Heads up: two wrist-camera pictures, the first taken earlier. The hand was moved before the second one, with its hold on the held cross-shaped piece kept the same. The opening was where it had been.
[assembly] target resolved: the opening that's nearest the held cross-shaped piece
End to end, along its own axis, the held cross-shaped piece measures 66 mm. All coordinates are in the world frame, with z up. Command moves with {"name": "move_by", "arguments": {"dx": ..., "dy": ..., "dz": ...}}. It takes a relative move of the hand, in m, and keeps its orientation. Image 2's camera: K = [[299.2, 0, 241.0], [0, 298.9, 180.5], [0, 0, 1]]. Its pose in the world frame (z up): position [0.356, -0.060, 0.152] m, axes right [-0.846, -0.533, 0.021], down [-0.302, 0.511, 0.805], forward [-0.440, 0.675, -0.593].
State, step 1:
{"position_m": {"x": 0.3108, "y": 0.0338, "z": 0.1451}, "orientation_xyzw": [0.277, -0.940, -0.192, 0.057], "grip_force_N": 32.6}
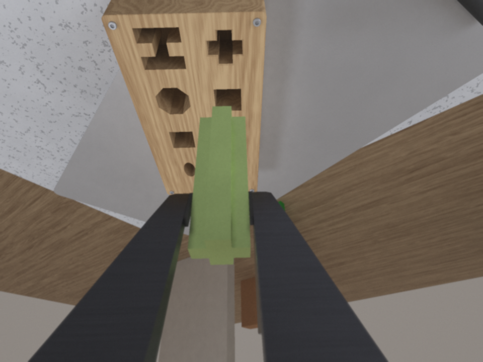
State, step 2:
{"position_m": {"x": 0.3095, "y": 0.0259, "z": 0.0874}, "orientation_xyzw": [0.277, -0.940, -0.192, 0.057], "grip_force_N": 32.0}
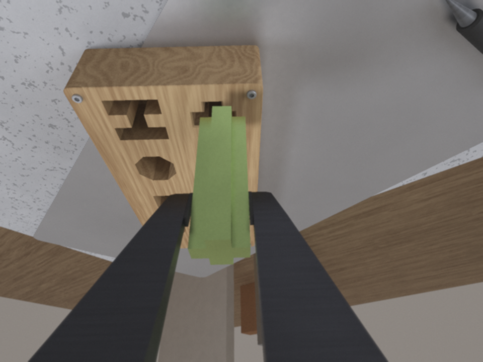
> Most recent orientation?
[0.277, -0.940, -0.192, 0.057]
